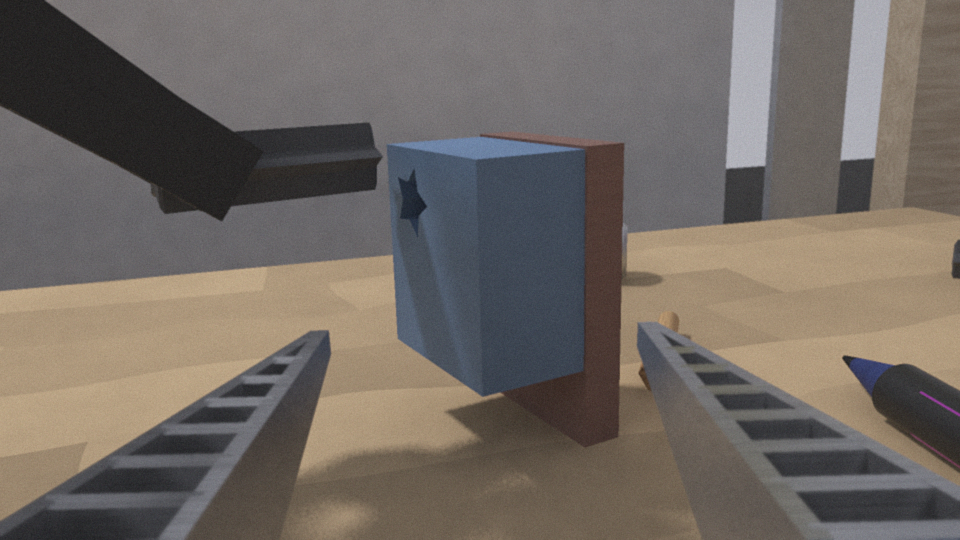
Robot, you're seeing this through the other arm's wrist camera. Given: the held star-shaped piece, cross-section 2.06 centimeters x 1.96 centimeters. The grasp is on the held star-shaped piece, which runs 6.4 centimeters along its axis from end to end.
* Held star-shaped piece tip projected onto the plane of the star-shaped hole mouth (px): (391, 154)
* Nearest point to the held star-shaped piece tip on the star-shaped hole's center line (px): (390, 204)

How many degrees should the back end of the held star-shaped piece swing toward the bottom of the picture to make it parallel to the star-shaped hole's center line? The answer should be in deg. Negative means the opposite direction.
0

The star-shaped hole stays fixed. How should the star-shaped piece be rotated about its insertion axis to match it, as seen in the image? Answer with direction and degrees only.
clockwise 3 degrees

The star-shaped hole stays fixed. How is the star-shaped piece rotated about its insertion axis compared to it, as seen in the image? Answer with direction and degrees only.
counterclockwise 3 degrees
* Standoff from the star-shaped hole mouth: 7 mm
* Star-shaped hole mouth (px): (411, 201)
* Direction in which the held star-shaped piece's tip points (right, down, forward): [0.85, -0.16, 0.51]
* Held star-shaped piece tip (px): (370, 155)

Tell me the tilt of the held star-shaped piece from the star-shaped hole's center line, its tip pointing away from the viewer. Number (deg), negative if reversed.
3

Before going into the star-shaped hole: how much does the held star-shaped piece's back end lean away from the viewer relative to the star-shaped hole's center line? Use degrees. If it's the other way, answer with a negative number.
-3

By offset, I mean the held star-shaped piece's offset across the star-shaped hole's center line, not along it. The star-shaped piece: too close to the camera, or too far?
Too far

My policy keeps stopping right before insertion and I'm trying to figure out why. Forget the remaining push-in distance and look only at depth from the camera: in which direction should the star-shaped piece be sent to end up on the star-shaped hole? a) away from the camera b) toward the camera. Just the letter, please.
b
